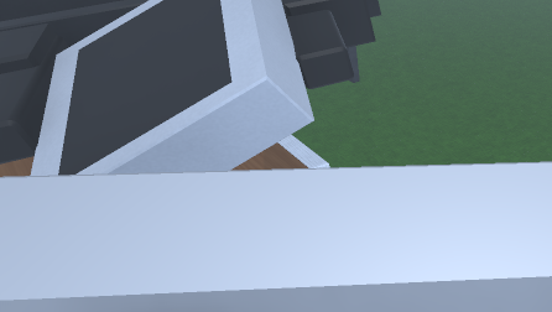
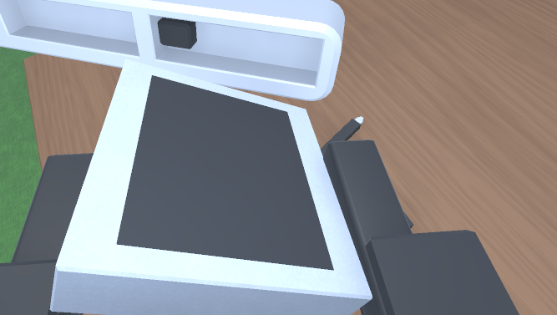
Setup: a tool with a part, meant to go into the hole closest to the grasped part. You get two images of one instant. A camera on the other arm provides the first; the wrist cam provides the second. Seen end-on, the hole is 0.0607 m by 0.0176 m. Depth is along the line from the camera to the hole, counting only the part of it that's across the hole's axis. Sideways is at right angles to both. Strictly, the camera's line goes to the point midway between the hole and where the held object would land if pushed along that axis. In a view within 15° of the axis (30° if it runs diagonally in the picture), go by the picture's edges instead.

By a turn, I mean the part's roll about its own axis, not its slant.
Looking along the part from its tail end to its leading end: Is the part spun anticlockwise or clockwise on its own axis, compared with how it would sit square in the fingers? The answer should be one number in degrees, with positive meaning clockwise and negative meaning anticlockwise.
21

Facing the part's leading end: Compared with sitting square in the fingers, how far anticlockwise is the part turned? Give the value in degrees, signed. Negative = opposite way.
21
